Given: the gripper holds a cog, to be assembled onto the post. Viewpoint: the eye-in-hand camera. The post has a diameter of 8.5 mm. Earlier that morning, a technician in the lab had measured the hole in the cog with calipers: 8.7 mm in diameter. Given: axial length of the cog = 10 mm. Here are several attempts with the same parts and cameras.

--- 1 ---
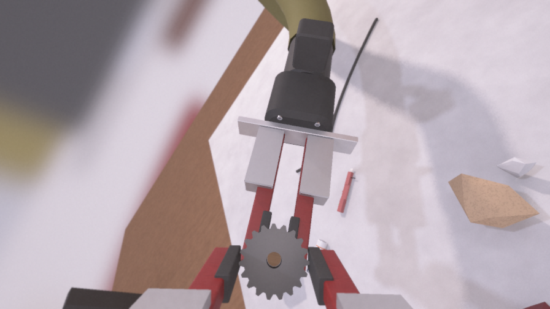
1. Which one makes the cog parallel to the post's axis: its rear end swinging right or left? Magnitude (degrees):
0 degrees
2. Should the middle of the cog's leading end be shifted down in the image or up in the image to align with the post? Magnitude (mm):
0 mm
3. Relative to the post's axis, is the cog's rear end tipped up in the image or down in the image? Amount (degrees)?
0 degrees

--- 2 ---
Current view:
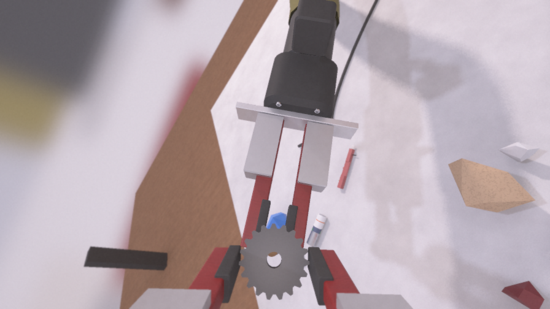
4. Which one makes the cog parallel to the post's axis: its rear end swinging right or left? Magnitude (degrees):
0 degrees
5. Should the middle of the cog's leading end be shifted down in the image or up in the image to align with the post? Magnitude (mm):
Up, 3 mm
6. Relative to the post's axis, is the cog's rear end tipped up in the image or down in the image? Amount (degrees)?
Up, 9 degrees

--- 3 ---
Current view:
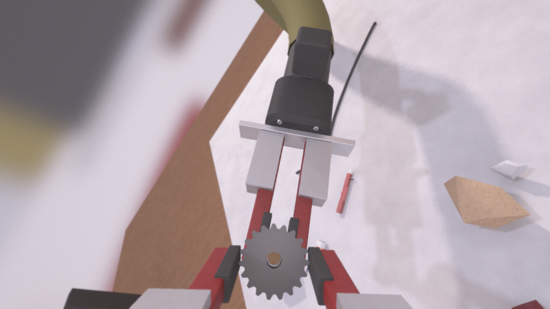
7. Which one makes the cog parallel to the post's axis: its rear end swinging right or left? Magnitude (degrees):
0 degrees
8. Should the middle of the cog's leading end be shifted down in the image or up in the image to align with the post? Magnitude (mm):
0 mm
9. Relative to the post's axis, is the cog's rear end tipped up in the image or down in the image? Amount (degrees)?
0 degrees
